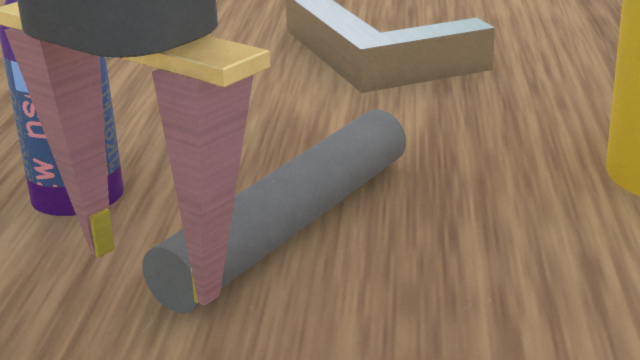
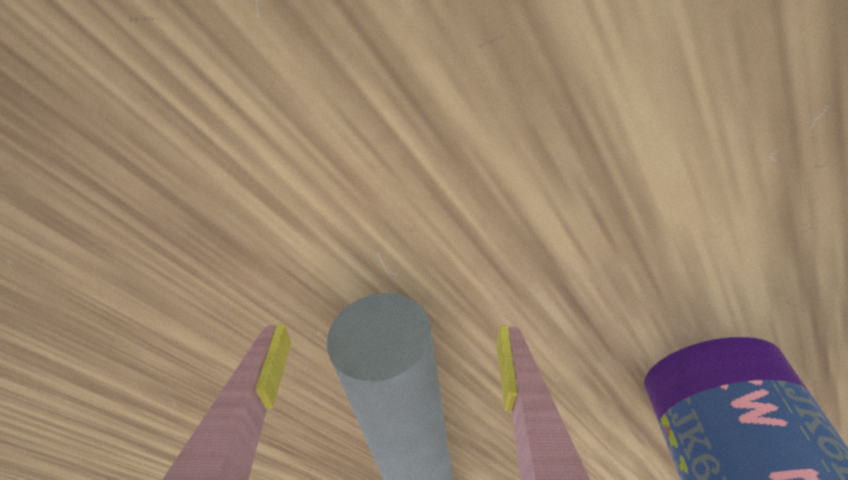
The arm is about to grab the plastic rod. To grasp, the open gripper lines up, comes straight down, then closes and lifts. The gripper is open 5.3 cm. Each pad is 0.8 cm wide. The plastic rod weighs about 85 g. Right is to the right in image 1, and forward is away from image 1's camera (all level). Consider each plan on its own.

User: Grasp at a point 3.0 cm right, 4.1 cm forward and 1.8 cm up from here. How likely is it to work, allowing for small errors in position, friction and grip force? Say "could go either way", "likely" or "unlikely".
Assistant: unlikely

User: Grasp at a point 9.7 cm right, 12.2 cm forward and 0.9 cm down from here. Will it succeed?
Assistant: Yes.

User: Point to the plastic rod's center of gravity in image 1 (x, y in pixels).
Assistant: (289, 198)

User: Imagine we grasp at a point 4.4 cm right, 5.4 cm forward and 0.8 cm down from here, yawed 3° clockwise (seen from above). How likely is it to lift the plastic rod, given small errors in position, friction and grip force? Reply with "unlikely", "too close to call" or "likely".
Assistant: likely

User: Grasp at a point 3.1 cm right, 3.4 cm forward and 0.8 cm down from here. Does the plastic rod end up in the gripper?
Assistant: Yes.

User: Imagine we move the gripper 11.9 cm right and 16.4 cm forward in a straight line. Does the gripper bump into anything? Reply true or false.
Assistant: false

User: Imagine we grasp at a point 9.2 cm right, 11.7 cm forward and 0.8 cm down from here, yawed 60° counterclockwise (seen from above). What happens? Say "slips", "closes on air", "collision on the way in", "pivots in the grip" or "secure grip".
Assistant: collision on the way in

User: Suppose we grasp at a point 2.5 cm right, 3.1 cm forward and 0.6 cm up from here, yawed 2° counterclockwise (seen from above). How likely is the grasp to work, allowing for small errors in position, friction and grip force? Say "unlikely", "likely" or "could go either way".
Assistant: unlikely

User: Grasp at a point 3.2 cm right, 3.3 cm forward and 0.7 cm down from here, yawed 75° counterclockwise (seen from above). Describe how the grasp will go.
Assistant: A finger hits the plastic rod on the way in.

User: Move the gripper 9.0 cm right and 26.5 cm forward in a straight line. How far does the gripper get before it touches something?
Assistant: About 3.1 cm

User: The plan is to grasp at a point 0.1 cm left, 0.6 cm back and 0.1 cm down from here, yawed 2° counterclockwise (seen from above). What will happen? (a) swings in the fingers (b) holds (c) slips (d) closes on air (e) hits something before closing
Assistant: d

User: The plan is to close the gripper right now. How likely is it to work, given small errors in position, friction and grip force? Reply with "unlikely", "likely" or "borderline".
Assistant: borderline

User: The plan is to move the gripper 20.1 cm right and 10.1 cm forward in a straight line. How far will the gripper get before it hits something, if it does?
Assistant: About 3.6 cm

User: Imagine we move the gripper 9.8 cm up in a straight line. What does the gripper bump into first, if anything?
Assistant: Nothing
